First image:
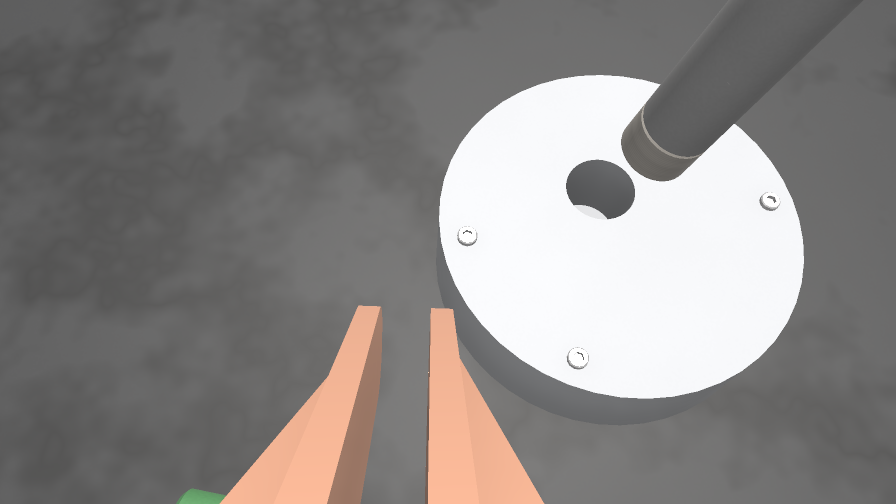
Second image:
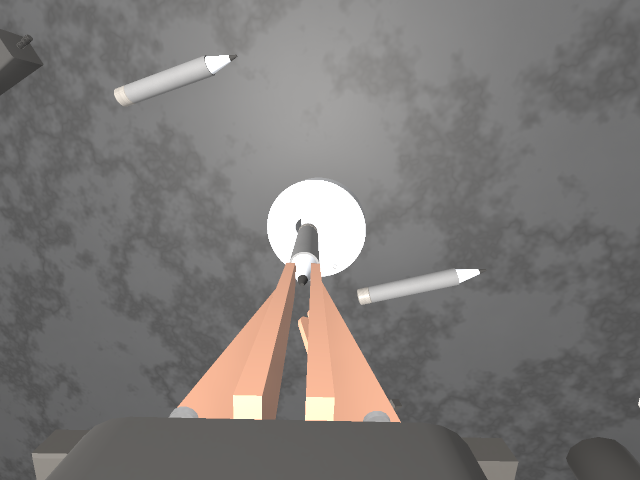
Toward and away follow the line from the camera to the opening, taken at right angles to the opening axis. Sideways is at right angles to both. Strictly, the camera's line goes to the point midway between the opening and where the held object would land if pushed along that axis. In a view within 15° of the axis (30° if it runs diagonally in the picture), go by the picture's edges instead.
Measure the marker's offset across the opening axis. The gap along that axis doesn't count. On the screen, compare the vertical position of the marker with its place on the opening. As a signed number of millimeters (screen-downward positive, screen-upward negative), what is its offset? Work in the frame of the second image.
-2.2 mm
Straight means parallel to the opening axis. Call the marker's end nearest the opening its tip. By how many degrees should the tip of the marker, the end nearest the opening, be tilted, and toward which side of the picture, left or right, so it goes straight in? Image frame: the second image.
9° to the right
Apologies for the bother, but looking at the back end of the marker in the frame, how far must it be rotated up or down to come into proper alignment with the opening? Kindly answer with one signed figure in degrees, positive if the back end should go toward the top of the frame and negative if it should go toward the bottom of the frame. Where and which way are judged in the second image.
-4°
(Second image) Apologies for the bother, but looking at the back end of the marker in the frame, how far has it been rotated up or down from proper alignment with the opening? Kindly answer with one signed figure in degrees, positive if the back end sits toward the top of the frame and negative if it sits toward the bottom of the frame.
+4°
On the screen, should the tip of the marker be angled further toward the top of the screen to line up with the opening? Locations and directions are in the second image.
Yes
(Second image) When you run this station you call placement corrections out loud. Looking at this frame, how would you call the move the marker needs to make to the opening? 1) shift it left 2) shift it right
1
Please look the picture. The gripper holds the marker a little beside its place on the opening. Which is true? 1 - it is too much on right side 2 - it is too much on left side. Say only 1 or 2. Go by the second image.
1
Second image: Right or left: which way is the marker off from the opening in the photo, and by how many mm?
Right, 8.5 mm
